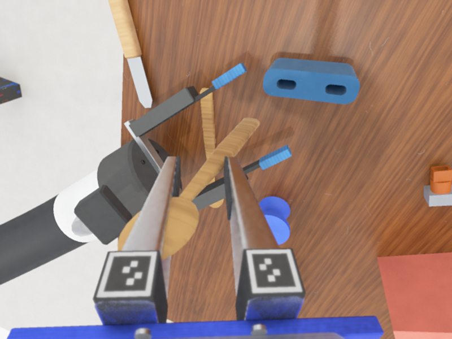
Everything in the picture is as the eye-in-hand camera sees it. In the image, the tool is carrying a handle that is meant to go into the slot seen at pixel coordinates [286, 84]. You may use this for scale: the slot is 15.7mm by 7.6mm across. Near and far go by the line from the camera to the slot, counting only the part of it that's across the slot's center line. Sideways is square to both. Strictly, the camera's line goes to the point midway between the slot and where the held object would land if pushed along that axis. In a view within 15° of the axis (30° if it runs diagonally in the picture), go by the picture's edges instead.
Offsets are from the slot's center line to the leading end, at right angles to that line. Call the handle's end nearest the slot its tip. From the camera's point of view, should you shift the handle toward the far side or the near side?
The near side
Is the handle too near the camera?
No
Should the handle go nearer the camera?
Yes
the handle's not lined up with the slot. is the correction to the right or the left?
to the right
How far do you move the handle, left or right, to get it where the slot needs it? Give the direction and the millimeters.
12 mm right
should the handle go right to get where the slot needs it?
yes
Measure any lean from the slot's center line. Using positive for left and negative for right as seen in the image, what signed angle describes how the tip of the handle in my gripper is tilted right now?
-5.1°
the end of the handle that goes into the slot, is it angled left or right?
right
